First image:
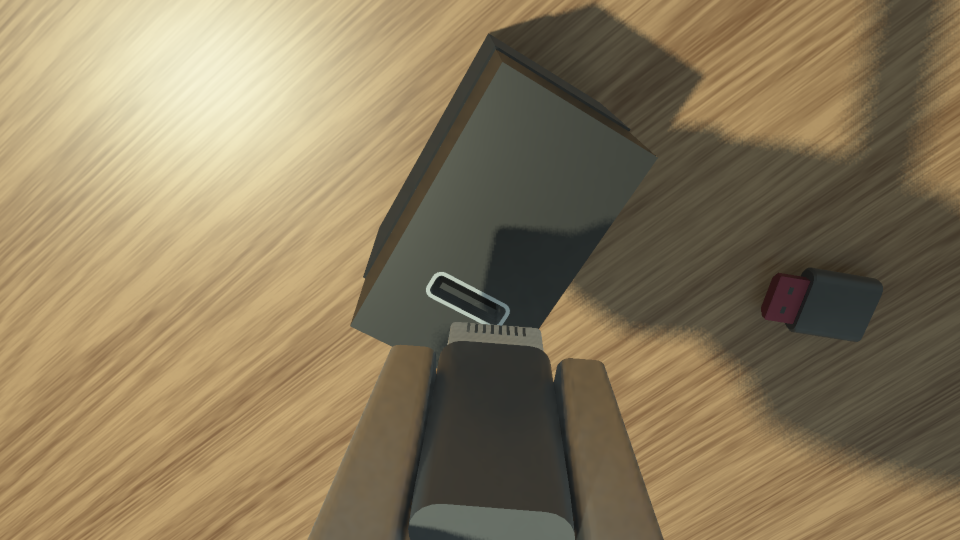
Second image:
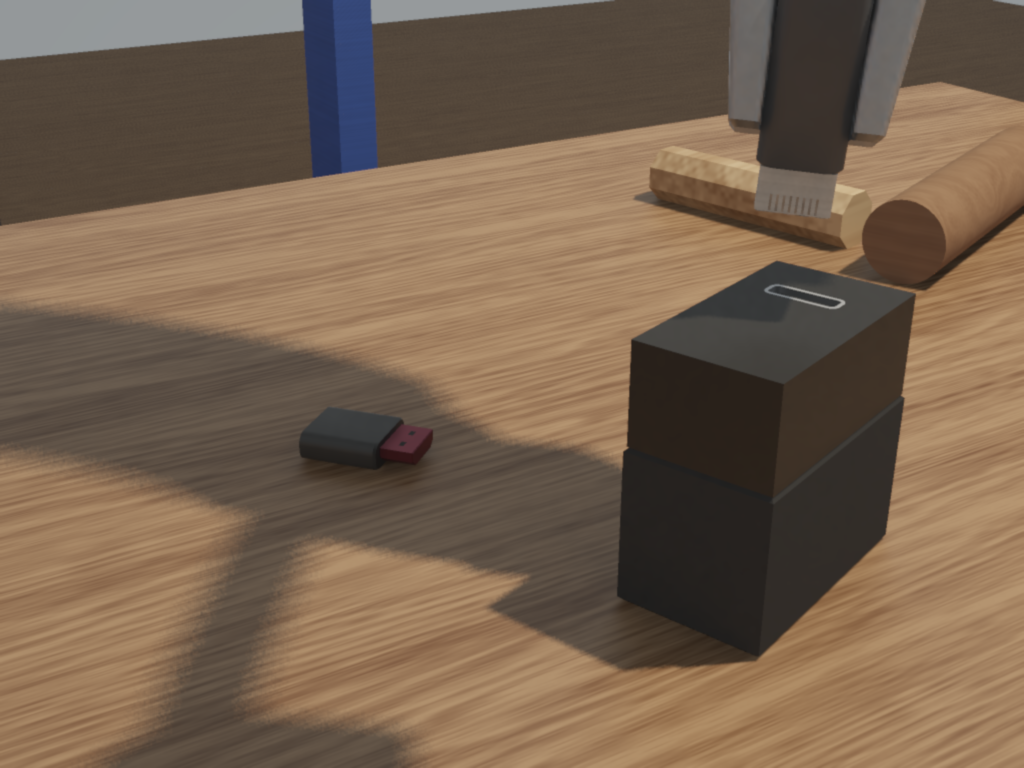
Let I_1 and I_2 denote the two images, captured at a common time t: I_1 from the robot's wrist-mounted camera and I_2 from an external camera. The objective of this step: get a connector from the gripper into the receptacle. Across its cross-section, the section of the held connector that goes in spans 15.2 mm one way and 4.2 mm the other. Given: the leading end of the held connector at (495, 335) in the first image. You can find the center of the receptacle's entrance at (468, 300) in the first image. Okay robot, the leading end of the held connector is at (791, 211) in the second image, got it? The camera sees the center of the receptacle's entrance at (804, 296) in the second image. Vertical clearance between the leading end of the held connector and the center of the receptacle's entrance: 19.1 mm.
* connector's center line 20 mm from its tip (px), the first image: (494, 396)
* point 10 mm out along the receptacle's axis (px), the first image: (468, 324)
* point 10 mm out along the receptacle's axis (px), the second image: (808, 251)
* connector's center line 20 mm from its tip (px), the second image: (807, 115)
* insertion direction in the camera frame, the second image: [0.00, 0.91, 0.42]
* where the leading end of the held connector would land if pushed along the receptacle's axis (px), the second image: (783, 299)
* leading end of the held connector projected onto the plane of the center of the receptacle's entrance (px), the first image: (490, 288)
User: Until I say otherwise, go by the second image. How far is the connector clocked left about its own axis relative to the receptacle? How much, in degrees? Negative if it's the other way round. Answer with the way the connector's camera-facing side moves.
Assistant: -26.4
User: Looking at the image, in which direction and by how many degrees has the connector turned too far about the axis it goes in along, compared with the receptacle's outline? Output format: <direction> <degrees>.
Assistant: counterclockwise 26.4
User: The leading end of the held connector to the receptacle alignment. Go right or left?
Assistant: right
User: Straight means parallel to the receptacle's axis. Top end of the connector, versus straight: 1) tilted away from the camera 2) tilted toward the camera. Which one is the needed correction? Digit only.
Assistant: 1
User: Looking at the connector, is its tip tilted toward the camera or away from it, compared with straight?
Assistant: away
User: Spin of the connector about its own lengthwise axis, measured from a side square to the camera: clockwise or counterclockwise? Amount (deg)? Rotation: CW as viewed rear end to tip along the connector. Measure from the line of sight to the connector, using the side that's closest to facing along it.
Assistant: 1.4° counterclockwise
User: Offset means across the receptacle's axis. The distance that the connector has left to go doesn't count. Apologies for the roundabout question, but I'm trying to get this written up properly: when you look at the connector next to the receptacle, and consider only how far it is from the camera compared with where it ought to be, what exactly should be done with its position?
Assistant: Move it farther from the camera
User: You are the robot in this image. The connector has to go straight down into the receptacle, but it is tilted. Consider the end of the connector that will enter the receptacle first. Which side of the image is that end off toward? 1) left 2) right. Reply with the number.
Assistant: 1
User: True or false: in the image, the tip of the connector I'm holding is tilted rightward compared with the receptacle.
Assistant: False
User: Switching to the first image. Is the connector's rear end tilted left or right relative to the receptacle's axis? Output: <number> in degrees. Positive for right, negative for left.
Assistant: -3.0
